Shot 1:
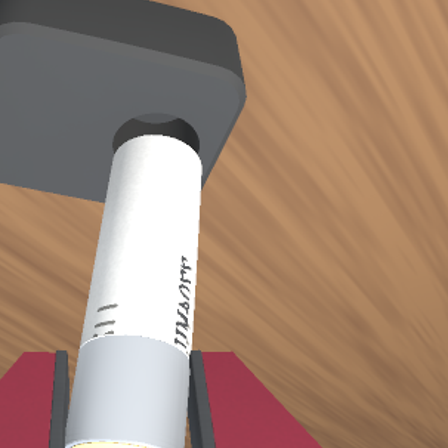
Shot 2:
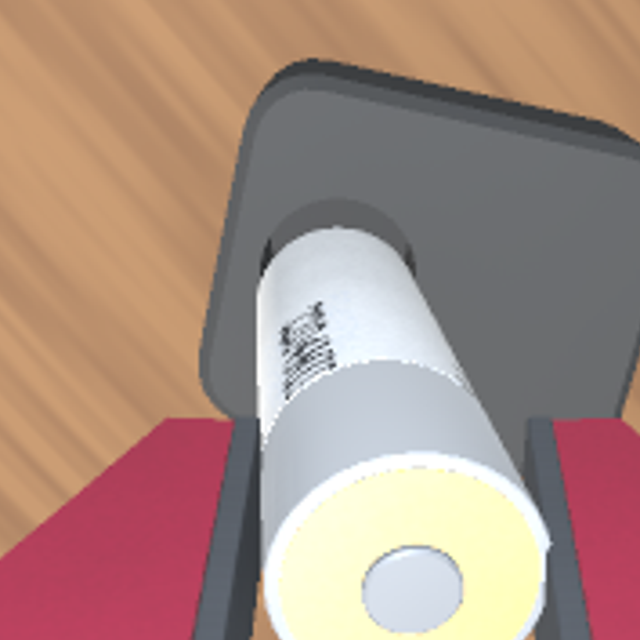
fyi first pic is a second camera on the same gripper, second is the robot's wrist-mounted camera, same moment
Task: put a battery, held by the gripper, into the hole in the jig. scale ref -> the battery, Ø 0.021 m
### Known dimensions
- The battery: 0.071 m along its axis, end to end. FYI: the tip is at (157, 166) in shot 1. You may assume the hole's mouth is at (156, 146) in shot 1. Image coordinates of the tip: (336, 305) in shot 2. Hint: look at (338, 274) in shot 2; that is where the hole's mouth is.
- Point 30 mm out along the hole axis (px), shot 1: (156, 242)
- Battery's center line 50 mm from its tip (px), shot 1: (134, 359)
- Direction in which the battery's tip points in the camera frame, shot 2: [-0.13, -0.09, 0.99]
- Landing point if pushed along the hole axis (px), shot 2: (337, 286)
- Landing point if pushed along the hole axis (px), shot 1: (157, 141)
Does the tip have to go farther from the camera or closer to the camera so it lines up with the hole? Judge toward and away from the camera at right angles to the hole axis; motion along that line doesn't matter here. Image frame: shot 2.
Closer
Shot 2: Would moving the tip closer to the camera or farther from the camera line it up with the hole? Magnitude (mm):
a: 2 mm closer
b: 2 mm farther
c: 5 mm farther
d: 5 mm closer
a
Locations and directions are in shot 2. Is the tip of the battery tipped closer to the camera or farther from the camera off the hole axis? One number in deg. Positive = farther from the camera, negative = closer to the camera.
1
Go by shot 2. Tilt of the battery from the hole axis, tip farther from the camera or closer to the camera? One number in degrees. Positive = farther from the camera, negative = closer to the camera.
1
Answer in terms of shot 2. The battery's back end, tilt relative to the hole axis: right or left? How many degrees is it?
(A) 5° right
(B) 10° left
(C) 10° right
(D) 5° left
A
